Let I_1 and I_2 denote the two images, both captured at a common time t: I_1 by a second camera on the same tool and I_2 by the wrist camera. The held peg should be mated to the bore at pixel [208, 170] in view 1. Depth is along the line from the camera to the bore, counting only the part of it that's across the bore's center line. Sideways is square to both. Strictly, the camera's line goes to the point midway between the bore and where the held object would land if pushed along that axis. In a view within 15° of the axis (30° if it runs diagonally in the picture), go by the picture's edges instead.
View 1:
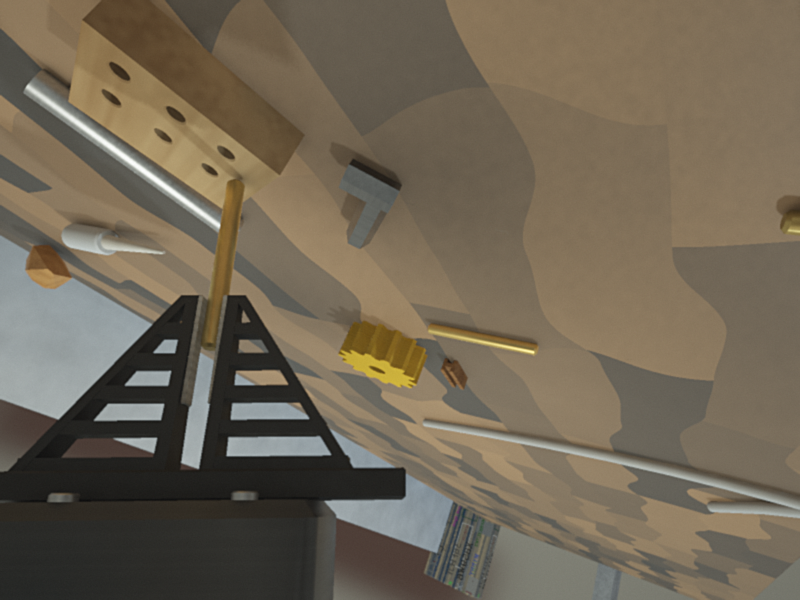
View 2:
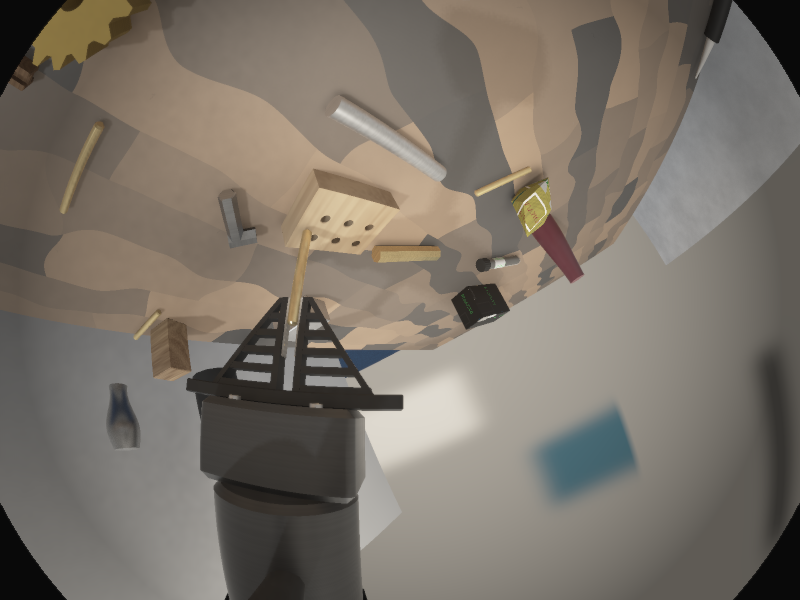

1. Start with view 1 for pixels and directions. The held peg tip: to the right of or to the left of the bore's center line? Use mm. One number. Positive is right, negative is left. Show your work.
Leading end at x=236, y=182, bore at x=208, y=170
Gap along the axis ≈ 1.9 mm
Pushed straight in, it lands at x=239, y=177
Its miss has a component of 29.6 px right
Scale that way ≈ 3.7 px/mm
Offset = 29.6 / 3.7 = 8.0 mm
Final answer: 8.0

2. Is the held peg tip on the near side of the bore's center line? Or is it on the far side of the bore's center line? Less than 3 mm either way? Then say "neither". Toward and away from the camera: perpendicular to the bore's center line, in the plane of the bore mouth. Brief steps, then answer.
View 1: leading end at x=236, y=182, bore at x=208, y=170
View 2: leading end at x=307, y=231, bore at x=325, y=219
Let g be the gap along the axis, d the offset away from view 1's camera, and s the offset to the right in view 1
s ≈ 8.0 mm
In view 1 it looks -1.6 mm out along the axis: 0.9 g + 0.43 d - 0.01 s = -1.6
In view 2 it looks 2.4 mm out along the axis: 0.75 g - 0.54 d - 0.39 s = 2.4
Solving: g = 1.9 mm, d = -7.6 mm
Final answer: Near side

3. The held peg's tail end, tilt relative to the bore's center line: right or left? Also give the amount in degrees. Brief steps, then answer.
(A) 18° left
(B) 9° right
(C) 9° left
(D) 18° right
Leading end at x=236, y=182
50 mm back along its center line: x=211, y=346
If it were straight, that would be at x=137, y=332
The difference has a component of 66.0 px right
At about 4.24 px/mm, that's 66.0 / 4.24 = 15.6 mm
Its tail end leans asin(15.6 / 50) = 18° that way, so its leading end points left
Final answer: D
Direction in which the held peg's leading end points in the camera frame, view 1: [-0.01, -0.92, 0.40]
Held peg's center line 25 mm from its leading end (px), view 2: x=299, y=273
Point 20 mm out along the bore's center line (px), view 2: x=335, y=249
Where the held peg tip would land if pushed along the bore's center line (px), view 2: x=306, y=228

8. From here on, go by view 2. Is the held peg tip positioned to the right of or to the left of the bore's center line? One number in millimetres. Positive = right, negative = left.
-10.8

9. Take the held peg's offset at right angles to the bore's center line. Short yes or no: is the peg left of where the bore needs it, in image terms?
Yes
